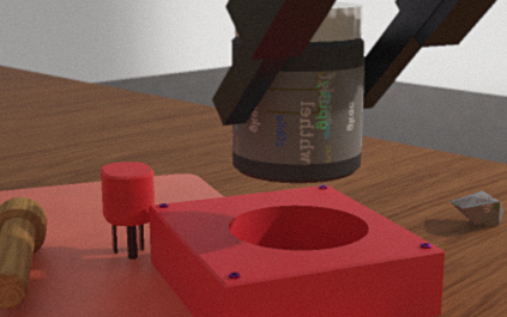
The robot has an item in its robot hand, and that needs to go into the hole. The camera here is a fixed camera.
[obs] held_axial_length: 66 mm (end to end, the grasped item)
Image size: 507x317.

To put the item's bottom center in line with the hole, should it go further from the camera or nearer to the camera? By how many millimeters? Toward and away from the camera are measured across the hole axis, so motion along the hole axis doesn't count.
2 mm nearer
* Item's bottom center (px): (296, 167)
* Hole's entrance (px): (298, 226)
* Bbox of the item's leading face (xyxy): [237, 153, 355, 183]
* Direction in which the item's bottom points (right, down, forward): [-0.01, 0.96, 0.27]
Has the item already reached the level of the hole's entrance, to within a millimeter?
No
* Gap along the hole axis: 25 mm
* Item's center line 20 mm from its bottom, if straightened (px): (297, 120)
